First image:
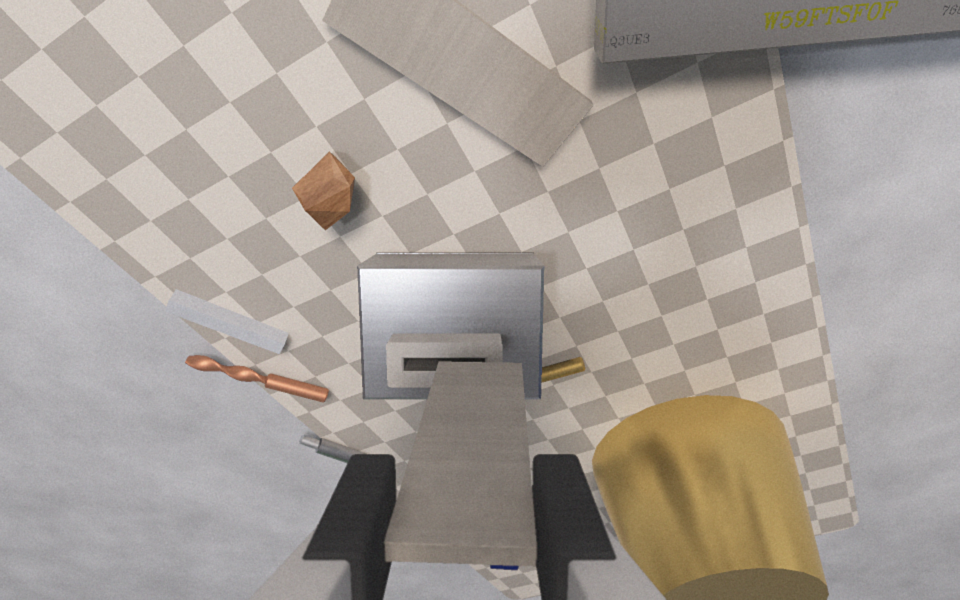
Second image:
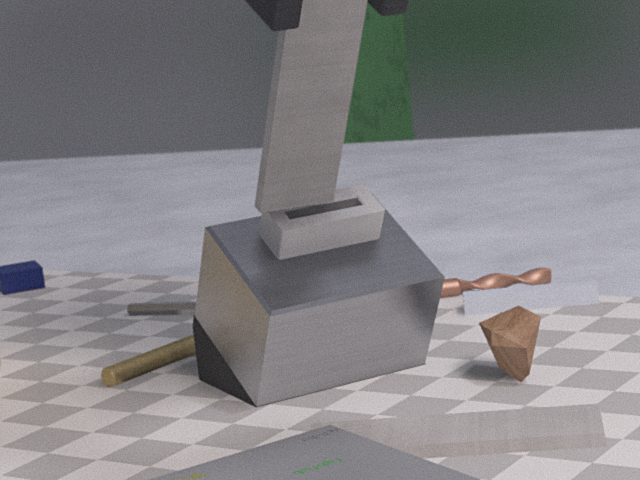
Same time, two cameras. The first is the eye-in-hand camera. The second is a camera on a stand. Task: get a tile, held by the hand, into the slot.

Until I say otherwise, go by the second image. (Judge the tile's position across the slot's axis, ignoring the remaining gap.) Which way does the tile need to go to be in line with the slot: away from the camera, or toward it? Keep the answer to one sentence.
It needs to go away from the camera.
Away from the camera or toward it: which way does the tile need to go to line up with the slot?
away
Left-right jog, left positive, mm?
-10 mm
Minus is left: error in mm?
-10 mm
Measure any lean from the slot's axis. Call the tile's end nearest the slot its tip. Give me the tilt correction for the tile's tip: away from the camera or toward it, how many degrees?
Away from the camera, 5°
